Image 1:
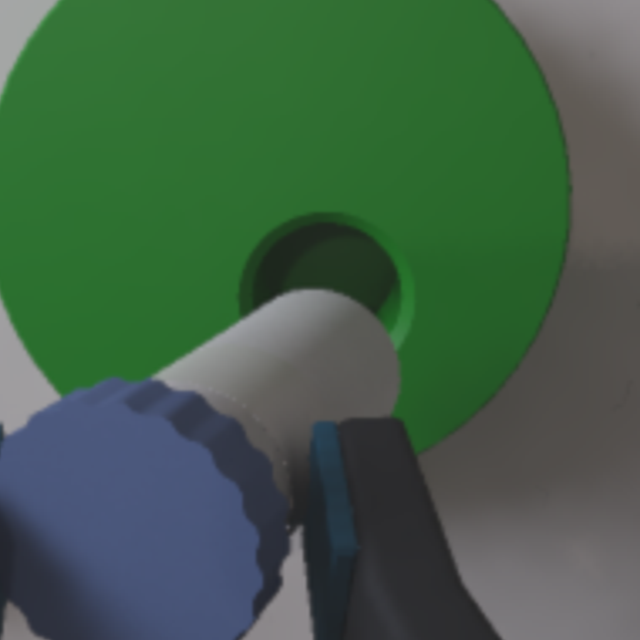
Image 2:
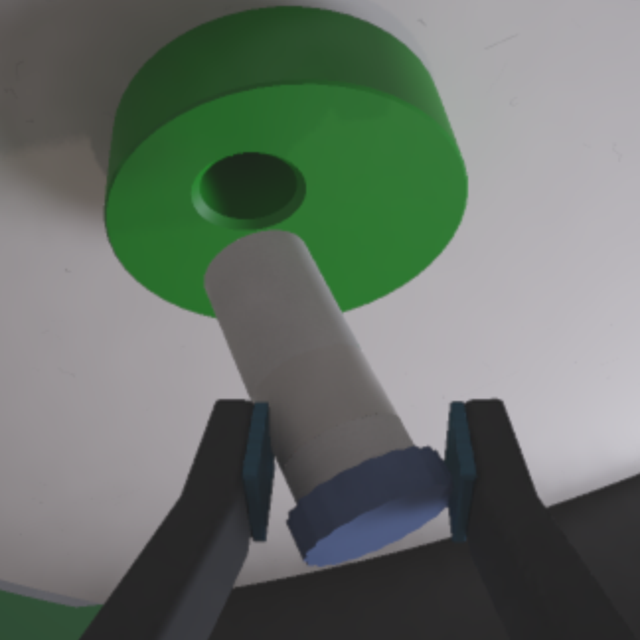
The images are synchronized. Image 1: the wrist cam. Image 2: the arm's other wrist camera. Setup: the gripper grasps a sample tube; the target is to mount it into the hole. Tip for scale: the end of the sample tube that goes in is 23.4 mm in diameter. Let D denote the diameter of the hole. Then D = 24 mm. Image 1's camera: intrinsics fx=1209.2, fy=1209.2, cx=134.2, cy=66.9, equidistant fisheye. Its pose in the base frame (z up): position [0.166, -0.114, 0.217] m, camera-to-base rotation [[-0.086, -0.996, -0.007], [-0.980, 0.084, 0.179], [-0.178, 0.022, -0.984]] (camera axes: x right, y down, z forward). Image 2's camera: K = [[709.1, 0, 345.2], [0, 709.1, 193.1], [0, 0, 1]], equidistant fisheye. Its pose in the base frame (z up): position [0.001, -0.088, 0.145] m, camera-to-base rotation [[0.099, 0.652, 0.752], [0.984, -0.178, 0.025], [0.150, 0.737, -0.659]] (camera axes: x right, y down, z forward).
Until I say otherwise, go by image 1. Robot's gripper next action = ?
Swing the sample tube's back end 16° right, pivoting on its tip. Shift the sample tube 4.6 mm up in the image. Then push it straight in.
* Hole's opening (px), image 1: [326, 299]
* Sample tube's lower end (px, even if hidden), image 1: [319, 370]
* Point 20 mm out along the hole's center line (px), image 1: [323, 329]
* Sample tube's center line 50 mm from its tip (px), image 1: [168, 502]
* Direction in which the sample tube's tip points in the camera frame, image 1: [0.44, -0.04, 0.90]
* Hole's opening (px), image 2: [248, 193]
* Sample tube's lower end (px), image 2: [254, 266]
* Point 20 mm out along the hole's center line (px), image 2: [254, 259]
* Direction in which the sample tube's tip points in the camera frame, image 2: [-0.41, -0.66, 0.63]
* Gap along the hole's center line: 25.2 mm
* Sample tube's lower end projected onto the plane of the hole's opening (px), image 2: [247, 180]
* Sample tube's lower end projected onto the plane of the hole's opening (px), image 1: [324, 327]

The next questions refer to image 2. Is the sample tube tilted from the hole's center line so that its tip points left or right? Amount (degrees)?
Left, 16°

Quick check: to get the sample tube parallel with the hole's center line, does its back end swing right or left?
Left

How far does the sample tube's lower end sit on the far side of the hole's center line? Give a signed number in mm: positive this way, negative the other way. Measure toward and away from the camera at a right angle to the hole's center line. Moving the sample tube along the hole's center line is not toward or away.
-4.6

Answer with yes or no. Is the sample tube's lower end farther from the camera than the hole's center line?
No
